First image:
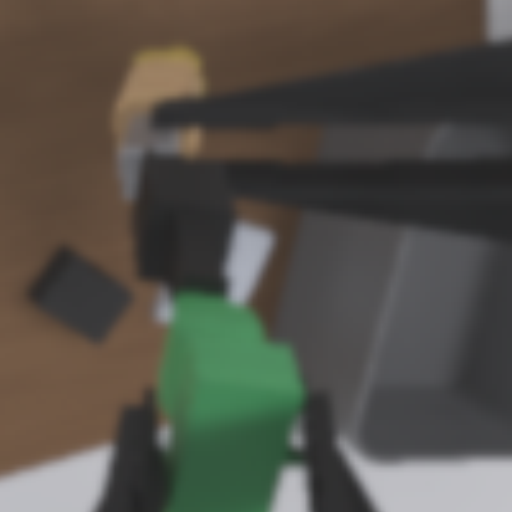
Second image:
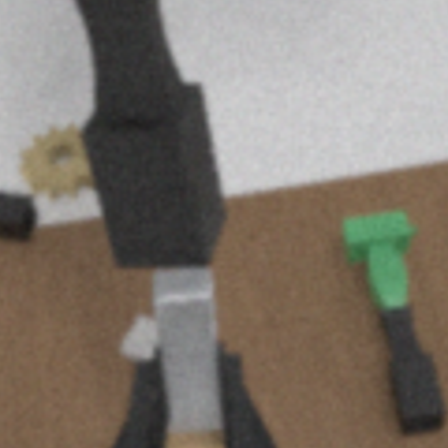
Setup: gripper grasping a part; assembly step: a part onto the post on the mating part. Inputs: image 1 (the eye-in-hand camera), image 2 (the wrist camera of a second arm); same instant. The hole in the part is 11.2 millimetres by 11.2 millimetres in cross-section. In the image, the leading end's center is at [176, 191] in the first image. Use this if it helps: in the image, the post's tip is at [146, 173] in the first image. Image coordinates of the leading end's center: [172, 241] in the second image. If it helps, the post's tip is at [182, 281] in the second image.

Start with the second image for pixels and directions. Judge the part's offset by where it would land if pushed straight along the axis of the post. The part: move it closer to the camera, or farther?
Farther

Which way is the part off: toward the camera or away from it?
Toward the camera, 6.6 mm.

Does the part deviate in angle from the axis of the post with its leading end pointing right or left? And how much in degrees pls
6° right

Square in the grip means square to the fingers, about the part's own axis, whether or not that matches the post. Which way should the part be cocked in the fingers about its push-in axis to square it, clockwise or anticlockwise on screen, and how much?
anticlockwise, 17°

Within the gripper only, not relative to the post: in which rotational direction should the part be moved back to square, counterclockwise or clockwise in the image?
Counterclockwise

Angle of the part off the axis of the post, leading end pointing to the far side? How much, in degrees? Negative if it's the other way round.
6

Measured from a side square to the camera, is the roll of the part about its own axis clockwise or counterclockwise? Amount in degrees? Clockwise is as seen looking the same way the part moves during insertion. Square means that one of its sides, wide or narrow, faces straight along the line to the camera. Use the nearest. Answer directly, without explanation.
22° clockwise

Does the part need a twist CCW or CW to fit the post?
It needs a 17° twist CCW.

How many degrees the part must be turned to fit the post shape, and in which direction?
17° counterclockwise
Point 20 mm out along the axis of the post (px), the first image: [139, 204]
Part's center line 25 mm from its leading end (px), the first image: [187, 247]
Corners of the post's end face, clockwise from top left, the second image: [156, 271], [206, 267], [209, 292], [156, 296]
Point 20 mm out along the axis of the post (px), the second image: [171, 177]
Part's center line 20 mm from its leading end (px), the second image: [148, 134]
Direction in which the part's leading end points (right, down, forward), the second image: [0.14, 0.87, 0.47]
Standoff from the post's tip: 11.4 mm
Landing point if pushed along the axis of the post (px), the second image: [179, 301]
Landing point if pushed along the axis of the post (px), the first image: [179, 174]
